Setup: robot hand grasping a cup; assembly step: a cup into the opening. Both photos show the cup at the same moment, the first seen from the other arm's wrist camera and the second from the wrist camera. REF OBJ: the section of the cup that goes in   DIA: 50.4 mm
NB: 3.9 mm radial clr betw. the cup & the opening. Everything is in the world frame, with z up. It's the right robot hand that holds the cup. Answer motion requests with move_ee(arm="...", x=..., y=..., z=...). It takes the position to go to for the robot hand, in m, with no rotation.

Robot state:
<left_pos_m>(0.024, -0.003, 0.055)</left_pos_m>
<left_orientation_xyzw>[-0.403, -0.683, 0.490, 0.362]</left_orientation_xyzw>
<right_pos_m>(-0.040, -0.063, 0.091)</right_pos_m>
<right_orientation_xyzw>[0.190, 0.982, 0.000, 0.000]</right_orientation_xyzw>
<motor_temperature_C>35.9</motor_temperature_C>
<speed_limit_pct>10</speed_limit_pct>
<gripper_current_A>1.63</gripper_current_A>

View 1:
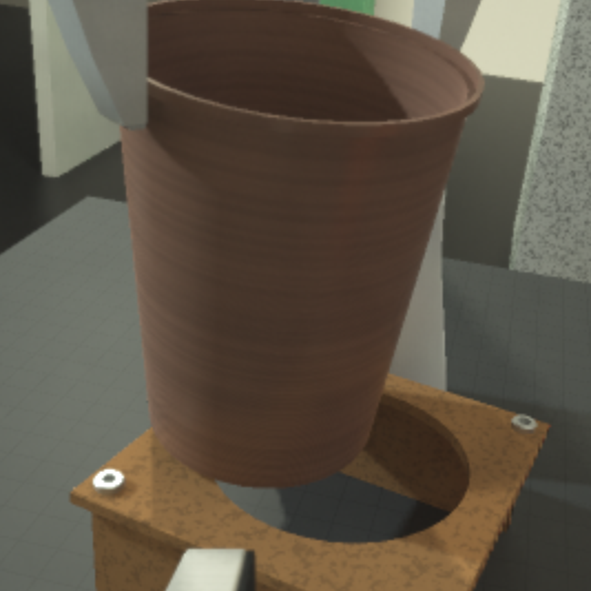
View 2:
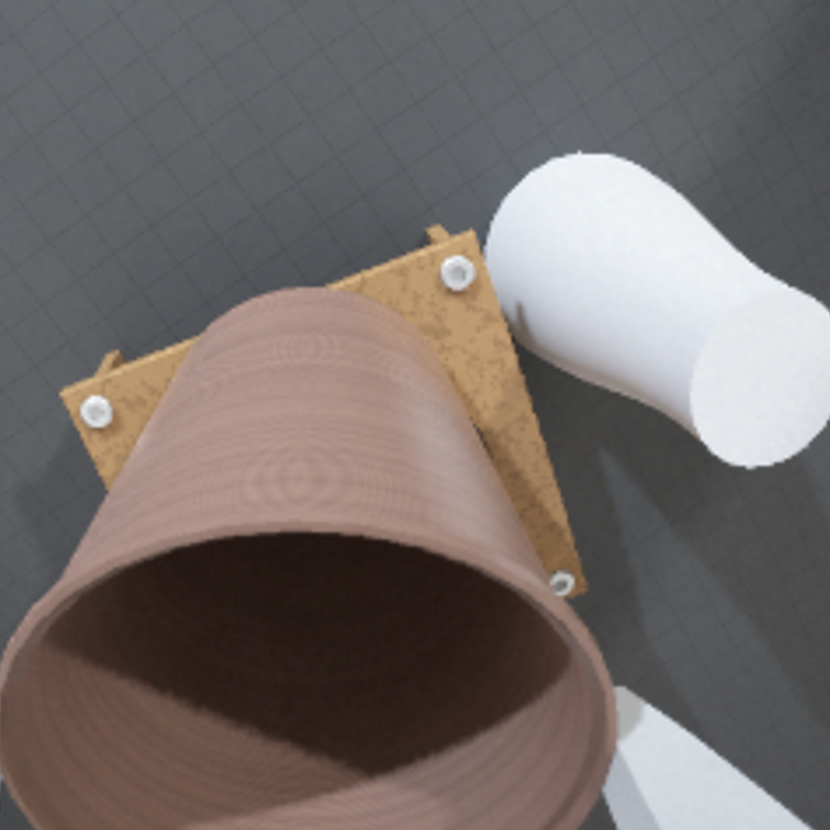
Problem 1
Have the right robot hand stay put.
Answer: move_ee(arm="right", x=-0.040, y=-0.063, z=0.091)
